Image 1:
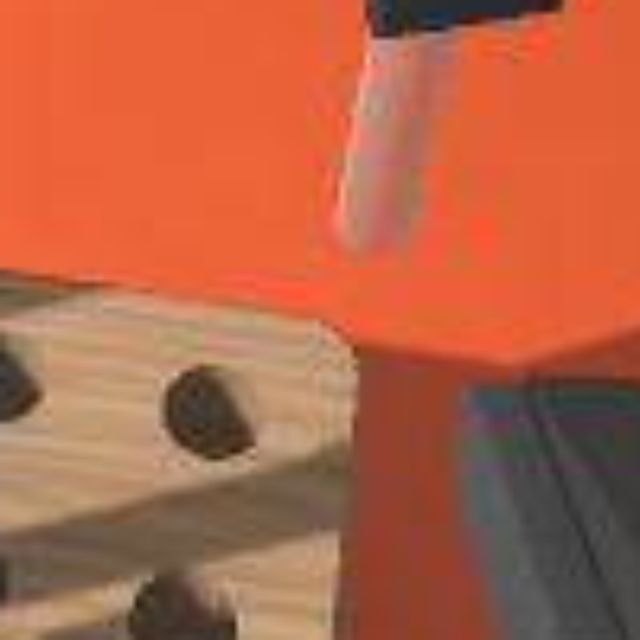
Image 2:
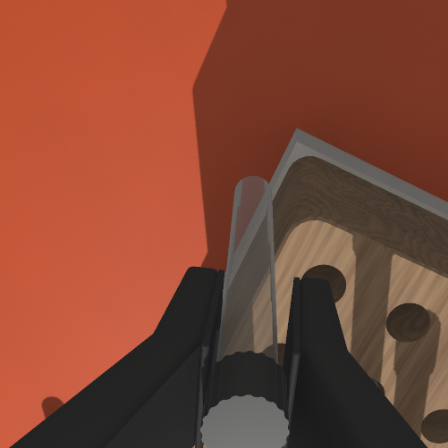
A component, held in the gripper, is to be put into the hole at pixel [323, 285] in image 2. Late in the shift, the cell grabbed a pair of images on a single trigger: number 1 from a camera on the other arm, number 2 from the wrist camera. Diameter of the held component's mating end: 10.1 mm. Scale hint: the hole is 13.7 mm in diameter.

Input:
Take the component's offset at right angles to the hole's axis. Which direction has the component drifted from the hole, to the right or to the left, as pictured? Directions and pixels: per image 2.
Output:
It has drifted to the left.
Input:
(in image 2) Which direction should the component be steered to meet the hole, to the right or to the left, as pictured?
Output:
It should be steered to the right.
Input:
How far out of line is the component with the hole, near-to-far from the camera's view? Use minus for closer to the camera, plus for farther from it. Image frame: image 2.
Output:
-29.0 mm
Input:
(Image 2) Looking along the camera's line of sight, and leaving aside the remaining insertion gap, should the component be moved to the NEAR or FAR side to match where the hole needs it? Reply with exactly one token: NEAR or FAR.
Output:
FAR
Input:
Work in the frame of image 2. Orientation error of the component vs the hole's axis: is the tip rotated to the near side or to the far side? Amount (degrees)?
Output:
near side, 1.6 degrees
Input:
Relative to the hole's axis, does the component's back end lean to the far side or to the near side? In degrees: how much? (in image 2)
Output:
far side, 1.6 degrees
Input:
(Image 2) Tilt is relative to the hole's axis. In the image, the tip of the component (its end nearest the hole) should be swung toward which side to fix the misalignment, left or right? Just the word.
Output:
right
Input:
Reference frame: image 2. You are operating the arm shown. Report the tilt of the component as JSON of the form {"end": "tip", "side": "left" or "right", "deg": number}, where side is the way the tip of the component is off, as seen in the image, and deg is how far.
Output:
{"end": "tip", "side": "left", "deg": 2.4}
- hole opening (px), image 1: (213, 411)
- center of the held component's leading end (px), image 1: (371, 227)
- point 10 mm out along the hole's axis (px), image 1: (217, 377)
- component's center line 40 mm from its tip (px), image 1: (403, 78)
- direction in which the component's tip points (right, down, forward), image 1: [0.03, 0.56, 0.83]
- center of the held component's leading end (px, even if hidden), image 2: (253, 192)
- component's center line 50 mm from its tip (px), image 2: (250, 272)
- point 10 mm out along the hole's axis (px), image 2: (324, 301)
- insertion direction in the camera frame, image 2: [-0.07, -0.39, 0.92]
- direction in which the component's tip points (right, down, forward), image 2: [-0.11, -0.42, 0.90]
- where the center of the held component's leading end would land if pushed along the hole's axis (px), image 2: (253, 190)
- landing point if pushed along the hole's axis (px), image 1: (370, 233)
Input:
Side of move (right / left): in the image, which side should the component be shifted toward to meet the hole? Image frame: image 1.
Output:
Left
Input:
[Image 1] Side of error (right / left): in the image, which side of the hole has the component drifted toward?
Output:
Right
